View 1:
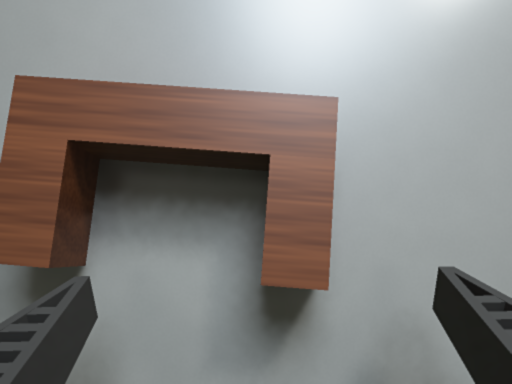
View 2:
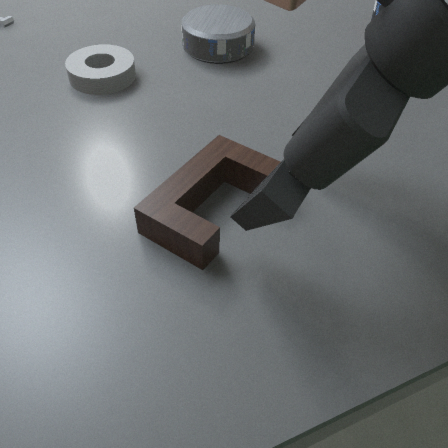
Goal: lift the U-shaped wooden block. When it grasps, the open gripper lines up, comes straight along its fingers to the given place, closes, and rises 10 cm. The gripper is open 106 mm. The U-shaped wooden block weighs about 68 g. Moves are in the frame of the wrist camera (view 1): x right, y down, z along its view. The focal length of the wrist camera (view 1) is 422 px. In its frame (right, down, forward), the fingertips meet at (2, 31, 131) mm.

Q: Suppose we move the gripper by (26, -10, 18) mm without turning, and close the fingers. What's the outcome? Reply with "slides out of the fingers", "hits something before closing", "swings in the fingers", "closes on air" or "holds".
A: holds

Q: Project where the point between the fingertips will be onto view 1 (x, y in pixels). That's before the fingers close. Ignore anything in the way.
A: (336, 253)
